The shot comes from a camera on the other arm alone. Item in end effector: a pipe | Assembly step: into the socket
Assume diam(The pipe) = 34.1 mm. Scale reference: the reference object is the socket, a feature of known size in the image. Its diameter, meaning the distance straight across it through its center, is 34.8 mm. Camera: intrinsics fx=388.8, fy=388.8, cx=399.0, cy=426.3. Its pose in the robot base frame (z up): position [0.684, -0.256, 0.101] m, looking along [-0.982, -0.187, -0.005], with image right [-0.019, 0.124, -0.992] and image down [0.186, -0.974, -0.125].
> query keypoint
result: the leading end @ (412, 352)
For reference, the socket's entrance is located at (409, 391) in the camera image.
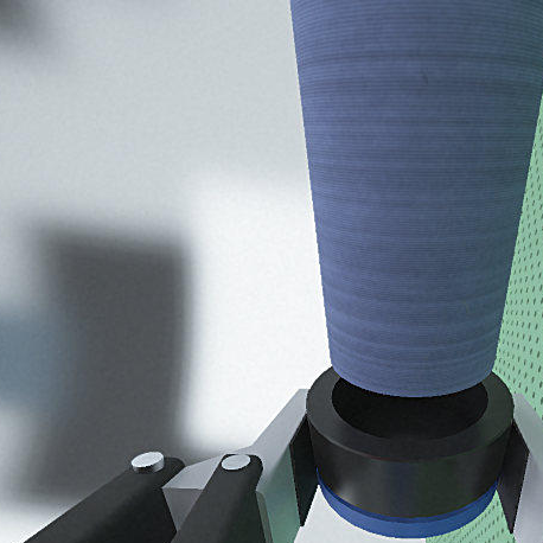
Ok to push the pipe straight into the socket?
Yes. It's lined up and straight, so slide it straight in.

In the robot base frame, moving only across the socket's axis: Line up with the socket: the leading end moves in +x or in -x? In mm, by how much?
0.0 mm

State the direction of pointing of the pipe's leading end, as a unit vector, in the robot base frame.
[-0.45, -0.89, -0.09]

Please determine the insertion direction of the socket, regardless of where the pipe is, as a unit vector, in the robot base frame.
[-0.45, -0.89, -0.10]

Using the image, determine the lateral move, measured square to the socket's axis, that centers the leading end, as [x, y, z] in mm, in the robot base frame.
[0.0, 0.0, 0.3]

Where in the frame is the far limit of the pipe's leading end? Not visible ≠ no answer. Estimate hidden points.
(412, 320)

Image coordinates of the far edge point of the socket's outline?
(410, 355)

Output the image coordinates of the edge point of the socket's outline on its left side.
(332, 389)

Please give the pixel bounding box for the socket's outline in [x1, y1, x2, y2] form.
[331, 355, 488, 441]

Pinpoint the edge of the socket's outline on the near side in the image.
(408, 441)

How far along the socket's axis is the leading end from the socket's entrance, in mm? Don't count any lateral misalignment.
9.8 mm

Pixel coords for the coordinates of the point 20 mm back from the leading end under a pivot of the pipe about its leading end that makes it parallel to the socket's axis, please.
(415, 249)

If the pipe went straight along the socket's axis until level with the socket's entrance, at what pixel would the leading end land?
(411, 391)

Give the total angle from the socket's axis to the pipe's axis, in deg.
0
